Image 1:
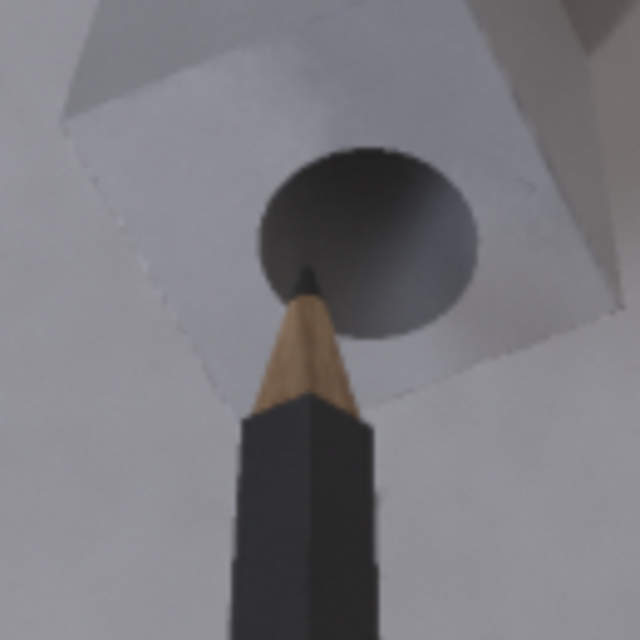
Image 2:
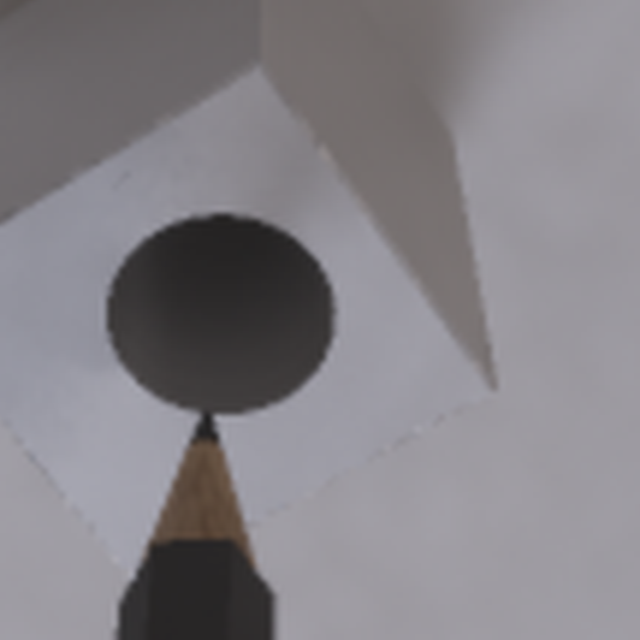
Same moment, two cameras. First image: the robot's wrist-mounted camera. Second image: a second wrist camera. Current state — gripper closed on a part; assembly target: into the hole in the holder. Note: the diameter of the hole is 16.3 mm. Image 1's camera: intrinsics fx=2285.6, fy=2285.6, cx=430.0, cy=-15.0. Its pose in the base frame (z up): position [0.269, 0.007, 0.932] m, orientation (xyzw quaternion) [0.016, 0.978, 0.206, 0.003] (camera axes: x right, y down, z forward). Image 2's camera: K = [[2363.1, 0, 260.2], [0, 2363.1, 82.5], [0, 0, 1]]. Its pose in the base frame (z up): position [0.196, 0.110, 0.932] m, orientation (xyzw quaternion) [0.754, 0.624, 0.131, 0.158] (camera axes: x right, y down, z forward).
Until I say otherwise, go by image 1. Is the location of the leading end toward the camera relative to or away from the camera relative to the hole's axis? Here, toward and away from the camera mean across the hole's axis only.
Toward

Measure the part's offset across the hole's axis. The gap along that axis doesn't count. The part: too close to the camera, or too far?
Too close
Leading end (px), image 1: (307,271)
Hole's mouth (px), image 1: (368,245)
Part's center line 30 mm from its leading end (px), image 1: (303,536)
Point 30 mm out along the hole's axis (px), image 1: (356,493)
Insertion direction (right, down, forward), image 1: [0.00, -0.40, 0.91]
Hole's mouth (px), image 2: (221,316)
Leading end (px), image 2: (206,417)
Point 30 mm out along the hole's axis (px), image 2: (214,567)
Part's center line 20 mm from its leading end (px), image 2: (198,580)
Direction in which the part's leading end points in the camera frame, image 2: [0.00, -0.36, 0.93]
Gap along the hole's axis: 6.4 mm
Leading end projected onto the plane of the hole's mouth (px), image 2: (208,370)
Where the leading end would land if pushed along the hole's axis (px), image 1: (311,226)

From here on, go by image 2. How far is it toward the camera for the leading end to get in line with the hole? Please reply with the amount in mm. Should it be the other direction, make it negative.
4.4

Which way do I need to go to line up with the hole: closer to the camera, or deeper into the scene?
Closer to the camera.

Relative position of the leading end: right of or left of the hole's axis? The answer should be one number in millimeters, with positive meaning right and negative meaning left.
-0.8

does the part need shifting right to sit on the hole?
yes
